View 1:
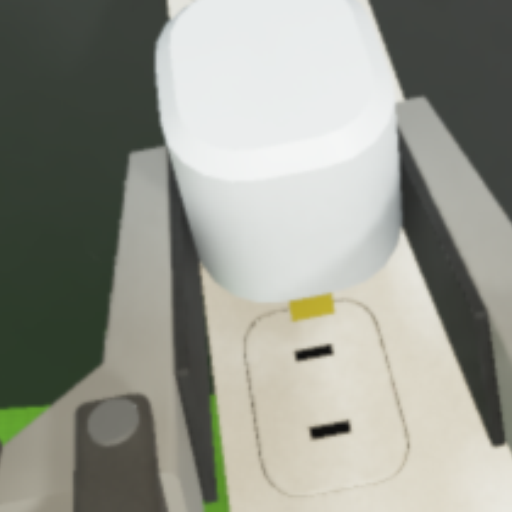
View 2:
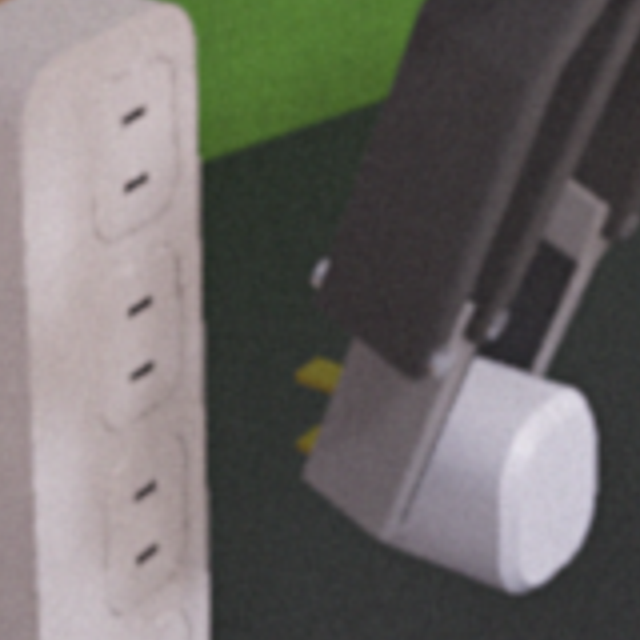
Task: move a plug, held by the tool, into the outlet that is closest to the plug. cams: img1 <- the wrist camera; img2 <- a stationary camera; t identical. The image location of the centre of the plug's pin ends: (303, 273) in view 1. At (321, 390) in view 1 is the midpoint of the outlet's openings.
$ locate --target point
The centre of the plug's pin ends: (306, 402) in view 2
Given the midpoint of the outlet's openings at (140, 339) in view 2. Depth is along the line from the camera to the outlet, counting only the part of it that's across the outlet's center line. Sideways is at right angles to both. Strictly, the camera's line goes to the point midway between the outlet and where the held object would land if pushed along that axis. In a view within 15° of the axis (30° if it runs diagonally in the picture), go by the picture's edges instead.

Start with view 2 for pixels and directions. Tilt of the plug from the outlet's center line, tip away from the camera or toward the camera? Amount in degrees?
0°
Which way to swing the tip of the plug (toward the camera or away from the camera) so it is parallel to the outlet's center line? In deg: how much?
0°
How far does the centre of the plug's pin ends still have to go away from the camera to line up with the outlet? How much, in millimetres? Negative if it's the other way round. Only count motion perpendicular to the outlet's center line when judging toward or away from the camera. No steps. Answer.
0
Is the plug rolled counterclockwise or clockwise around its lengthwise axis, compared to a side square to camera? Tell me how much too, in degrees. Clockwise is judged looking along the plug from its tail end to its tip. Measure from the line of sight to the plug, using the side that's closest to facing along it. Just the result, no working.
Counterclockwise, 34°
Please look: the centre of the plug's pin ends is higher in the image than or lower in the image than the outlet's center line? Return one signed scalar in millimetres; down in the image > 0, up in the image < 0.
0
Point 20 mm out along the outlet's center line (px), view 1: (311, 328)
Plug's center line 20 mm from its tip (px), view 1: (290, 192)
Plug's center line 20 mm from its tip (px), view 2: (407, 440)
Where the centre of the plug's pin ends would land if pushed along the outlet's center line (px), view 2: (139, 340)
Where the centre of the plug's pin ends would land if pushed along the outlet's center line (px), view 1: (323, 389)
